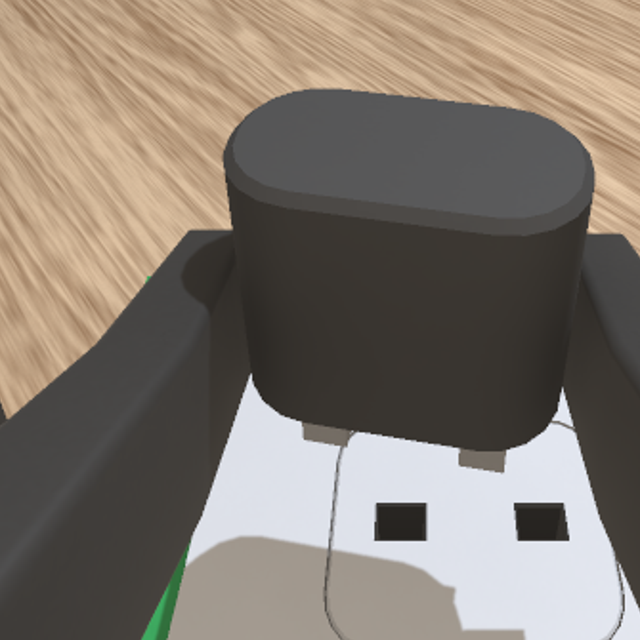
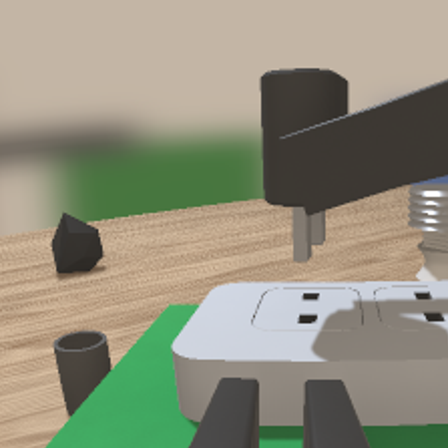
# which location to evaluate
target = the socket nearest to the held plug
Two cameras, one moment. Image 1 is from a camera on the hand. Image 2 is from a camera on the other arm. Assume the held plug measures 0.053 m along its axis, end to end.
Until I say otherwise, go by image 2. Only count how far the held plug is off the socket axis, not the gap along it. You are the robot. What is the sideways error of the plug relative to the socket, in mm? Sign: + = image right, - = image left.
+0.9 mm
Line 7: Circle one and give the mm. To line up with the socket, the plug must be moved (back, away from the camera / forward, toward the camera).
Back, away from the camera, 10.6 mm
